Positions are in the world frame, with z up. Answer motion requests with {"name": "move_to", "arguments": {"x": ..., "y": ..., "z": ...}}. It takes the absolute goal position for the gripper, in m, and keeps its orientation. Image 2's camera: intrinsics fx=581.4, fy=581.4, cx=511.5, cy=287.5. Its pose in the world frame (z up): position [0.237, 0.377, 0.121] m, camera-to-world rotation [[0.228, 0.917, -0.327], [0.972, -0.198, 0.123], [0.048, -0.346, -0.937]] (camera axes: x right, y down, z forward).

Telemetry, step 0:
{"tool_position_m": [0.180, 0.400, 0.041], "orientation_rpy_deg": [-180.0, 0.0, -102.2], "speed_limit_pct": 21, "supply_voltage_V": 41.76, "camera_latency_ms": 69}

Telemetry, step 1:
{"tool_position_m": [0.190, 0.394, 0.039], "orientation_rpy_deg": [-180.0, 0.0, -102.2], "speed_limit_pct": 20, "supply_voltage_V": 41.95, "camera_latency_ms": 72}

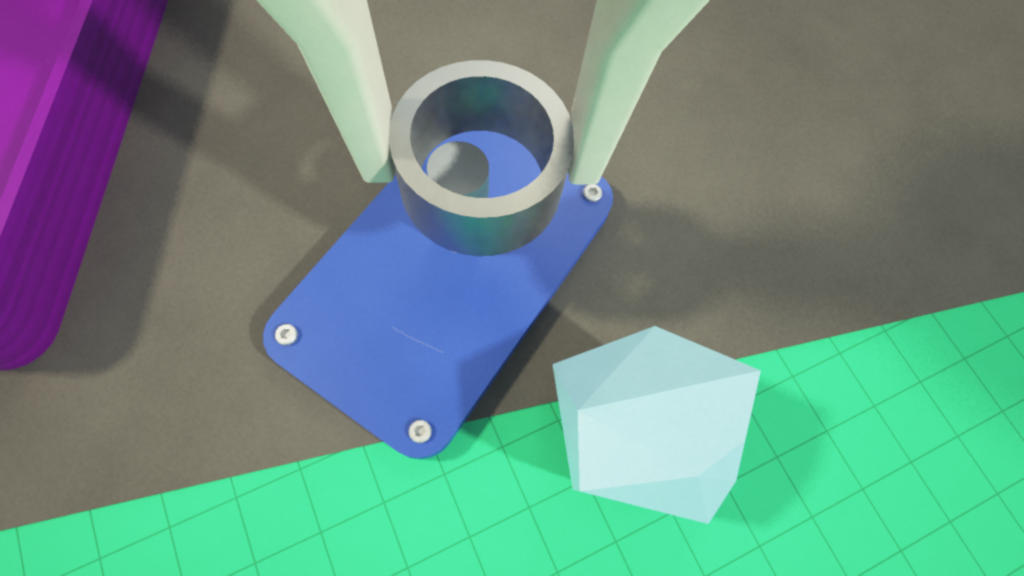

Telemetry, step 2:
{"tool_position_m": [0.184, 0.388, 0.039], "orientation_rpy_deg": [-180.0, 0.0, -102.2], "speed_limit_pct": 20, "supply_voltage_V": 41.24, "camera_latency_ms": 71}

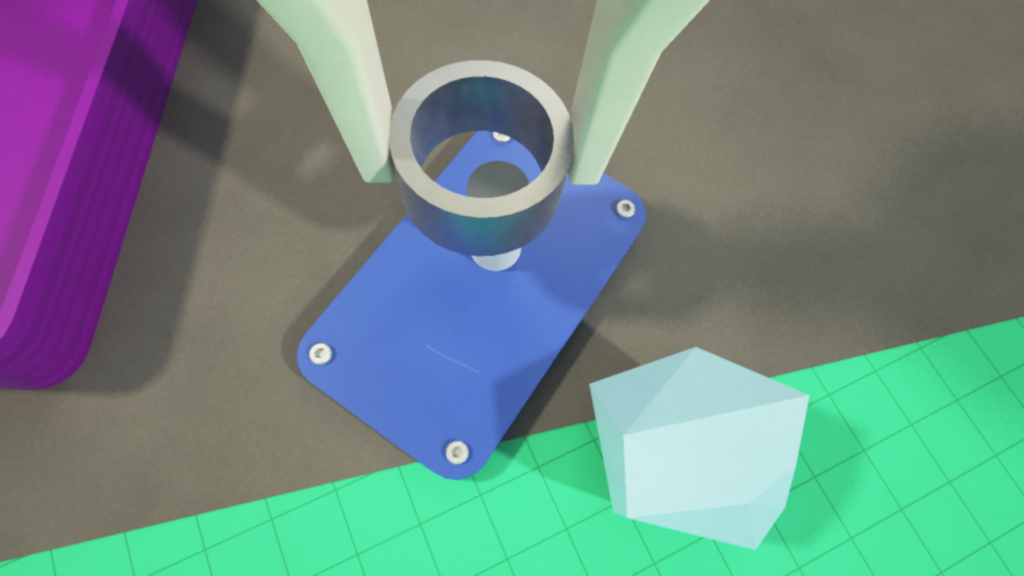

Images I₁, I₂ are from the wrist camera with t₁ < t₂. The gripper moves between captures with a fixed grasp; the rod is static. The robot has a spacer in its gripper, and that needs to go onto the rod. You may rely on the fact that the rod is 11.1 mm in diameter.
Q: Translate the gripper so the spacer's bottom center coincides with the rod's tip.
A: {"name": "move_to", "arguments": {"x": 0.185, "y": 0.391, "z": 0.038}}
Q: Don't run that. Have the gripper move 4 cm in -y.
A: {"name": "move_to", "arguments": {"x": 0.184, "y": 0.348, "z": 0.039}}
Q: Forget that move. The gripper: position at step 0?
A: [0.180, 0.400, 0.041]
